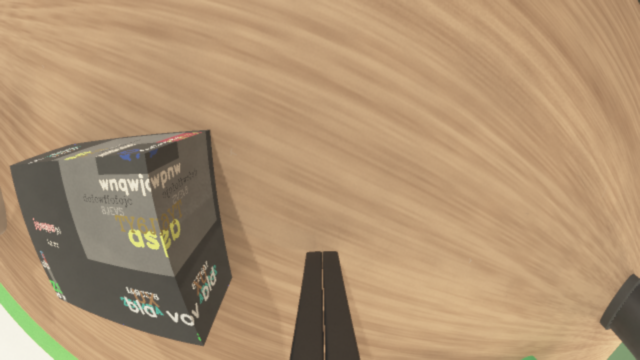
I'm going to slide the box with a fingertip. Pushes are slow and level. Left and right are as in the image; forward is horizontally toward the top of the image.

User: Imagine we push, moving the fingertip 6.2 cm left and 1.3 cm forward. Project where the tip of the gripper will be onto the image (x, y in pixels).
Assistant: (182, 225)

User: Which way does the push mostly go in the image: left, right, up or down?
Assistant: left

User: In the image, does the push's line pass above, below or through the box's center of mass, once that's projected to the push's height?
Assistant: Through it

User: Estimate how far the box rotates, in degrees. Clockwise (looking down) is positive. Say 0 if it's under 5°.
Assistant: 0
